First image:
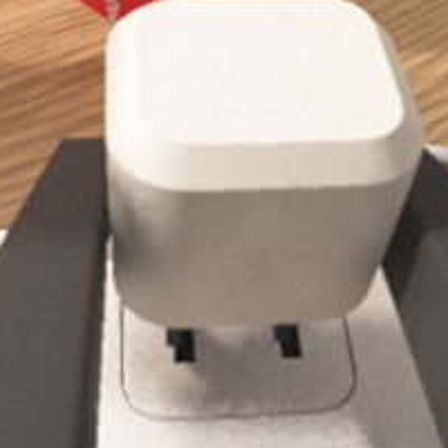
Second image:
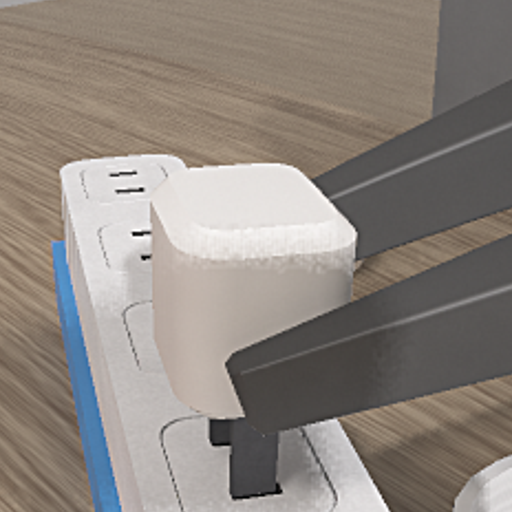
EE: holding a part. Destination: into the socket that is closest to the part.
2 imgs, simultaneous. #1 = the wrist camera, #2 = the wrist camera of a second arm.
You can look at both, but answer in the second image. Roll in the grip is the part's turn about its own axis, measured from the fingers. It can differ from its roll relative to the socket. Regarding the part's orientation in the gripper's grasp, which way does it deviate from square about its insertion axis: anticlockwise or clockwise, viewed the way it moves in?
Anticlockwise

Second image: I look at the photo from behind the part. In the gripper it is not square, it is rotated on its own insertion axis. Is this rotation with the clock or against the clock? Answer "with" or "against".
against

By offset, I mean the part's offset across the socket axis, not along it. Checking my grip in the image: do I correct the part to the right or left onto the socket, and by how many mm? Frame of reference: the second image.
Right, 1 mm

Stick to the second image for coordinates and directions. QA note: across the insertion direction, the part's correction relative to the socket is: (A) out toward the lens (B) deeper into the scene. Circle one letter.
B
